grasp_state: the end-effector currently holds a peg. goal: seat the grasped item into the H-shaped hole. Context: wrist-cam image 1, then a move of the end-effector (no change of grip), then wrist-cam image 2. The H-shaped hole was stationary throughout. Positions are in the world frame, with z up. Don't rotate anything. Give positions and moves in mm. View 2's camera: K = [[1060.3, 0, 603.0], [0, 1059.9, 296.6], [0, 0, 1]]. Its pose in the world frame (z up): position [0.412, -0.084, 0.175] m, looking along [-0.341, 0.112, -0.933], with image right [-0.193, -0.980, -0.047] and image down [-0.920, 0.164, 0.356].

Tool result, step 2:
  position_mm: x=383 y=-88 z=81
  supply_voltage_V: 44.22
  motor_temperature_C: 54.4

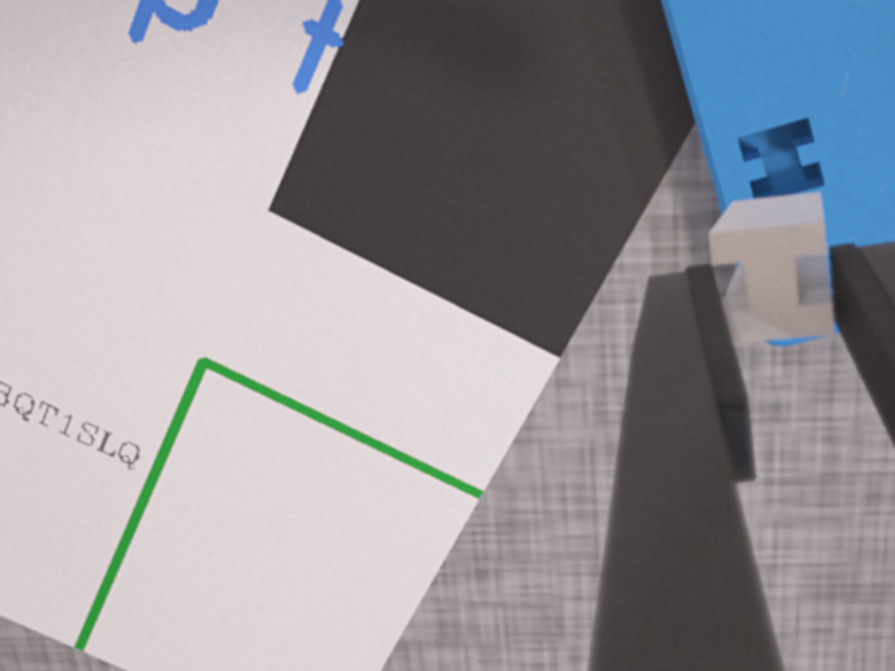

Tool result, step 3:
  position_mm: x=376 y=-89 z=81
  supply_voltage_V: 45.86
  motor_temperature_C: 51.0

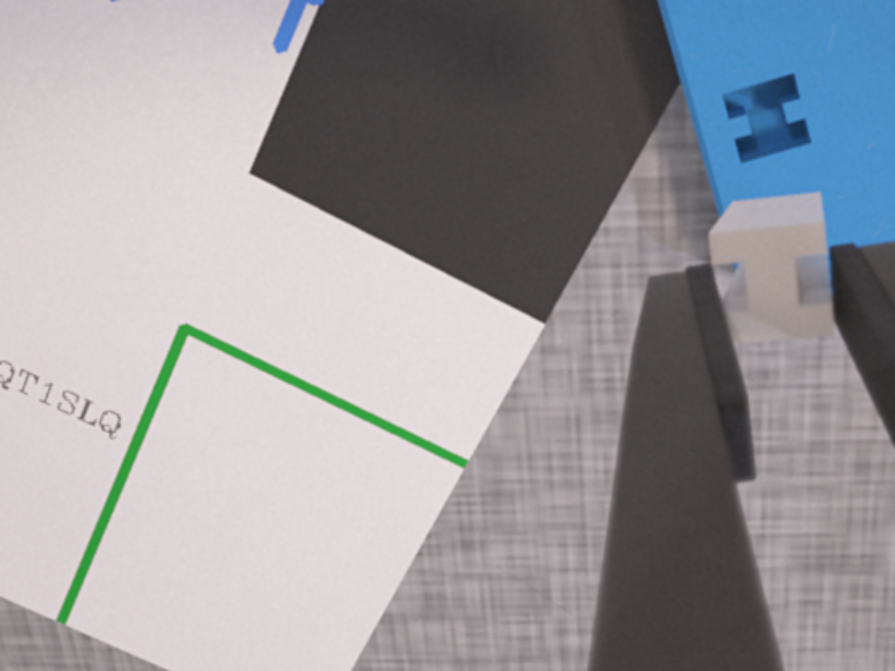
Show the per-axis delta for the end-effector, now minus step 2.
x=-7 y=-1 z=0
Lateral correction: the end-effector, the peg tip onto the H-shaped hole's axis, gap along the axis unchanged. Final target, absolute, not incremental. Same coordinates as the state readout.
x=380 y=-92 z=81
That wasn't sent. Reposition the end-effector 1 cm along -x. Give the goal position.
x=366 y=-89 z=81
